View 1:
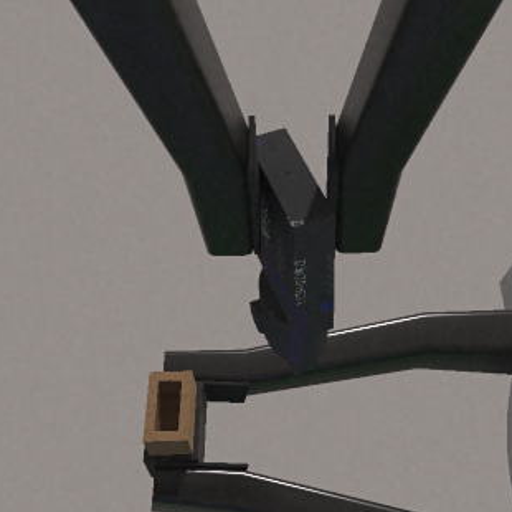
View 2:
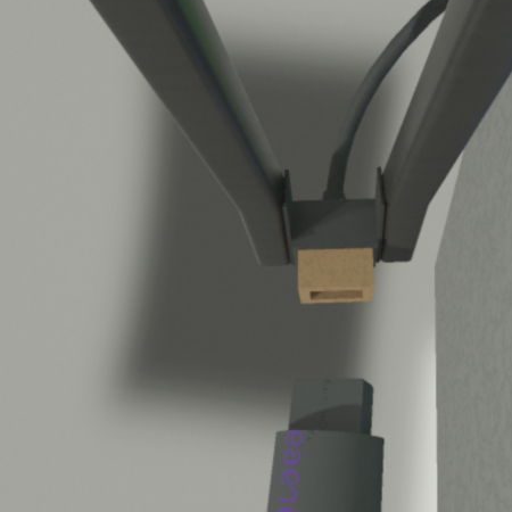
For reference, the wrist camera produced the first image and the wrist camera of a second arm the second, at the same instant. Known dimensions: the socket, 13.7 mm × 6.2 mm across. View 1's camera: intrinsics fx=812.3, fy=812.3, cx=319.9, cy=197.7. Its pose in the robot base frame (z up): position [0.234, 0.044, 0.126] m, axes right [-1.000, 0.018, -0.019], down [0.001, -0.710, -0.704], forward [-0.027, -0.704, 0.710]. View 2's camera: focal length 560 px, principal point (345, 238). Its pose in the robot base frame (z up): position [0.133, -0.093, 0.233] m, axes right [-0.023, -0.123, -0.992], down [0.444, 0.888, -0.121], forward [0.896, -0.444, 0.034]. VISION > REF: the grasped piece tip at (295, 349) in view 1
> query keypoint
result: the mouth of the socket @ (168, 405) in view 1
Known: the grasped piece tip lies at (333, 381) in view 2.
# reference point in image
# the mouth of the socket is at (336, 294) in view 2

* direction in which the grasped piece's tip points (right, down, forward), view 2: [0.07, -0.90, 0.43]
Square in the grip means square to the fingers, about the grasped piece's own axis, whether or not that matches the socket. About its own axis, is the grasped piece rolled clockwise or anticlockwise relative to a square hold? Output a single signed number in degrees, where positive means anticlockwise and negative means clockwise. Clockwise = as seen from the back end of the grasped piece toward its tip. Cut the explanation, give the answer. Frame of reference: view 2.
21
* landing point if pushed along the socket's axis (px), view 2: (330, 237)
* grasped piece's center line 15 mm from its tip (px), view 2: (326, 471)
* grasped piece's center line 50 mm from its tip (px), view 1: (290, 207)
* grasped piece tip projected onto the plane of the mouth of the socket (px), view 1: (297, 398)
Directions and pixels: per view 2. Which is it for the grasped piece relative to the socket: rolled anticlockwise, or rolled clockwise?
anticlockwise
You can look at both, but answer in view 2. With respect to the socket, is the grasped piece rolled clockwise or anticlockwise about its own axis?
anticlockwise
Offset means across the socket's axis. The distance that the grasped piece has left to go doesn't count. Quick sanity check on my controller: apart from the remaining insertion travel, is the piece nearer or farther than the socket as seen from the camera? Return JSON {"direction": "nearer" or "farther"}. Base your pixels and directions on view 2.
{"direction": "nearer"}
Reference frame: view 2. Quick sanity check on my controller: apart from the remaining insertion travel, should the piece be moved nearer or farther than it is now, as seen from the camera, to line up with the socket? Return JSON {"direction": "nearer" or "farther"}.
{"direction": "farther"}
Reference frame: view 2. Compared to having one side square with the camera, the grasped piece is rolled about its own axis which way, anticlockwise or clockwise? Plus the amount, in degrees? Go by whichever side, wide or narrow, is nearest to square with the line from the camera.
anticlockwise, 23°
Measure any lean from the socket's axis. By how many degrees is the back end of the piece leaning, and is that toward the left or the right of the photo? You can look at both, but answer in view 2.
6°, toward the left.
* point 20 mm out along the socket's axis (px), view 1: (156, 373)
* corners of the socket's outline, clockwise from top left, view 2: (309, 291), (363, 289), (362, 298), (310, 299)
